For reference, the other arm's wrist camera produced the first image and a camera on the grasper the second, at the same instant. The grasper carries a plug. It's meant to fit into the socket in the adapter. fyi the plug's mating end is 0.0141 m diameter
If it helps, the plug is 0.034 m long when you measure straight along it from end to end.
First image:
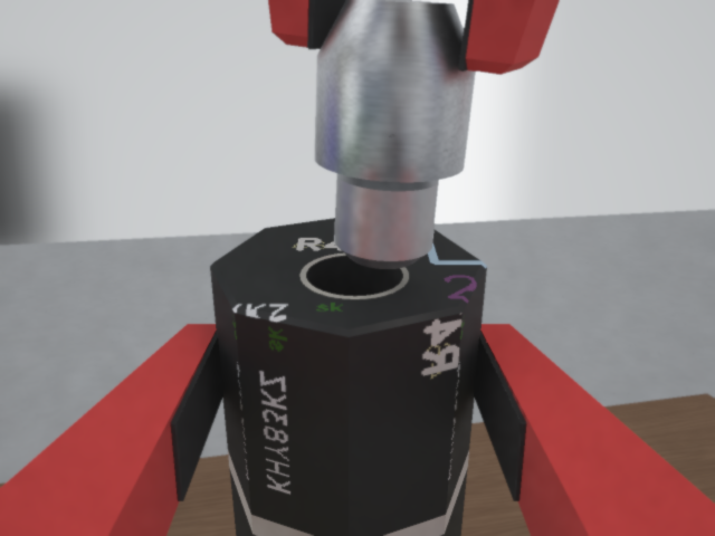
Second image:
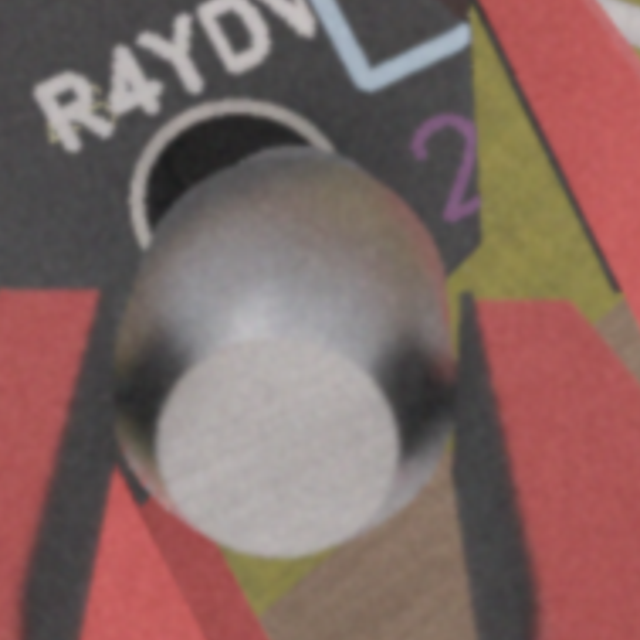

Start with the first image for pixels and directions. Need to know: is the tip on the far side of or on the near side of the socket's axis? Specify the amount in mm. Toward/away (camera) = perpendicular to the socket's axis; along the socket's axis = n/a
Near side, 2.1 mm

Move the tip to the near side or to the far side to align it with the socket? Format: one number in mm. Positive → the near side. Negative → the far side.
-2.1

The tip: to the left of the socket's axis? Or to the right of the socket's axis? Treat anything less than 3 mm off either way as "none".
Right

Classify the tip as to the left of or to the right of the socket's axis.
Right

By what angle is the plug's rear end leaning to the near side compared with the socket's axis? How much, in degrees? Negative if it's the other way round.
-1

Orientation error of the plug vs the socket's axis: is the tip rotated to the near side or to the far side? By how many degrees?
Near side, 1°

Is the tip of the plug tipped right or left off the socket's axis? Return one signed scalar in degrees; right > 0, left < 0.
-3

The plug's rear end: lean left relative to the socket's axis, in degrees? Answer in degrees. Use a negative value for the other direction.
-3
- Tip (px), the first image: (382, 255)
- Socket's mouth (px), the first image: (354, 274)
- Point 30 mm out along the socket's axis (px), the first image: (355, 69)
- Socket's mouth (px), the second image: (241, 205)
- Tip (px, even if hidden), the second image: (298, 230)
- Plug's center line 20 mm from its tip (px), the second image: (287, 343)
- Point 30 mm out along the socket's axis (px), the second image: (192, 392)
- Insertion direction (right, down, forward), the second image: [0.04, -0.30, 0.95]
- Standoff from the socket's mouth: 4.1 mm
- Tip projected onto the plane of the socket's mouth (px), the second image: (302, 209)
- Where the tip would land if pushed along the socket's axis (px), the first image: (381, 280)
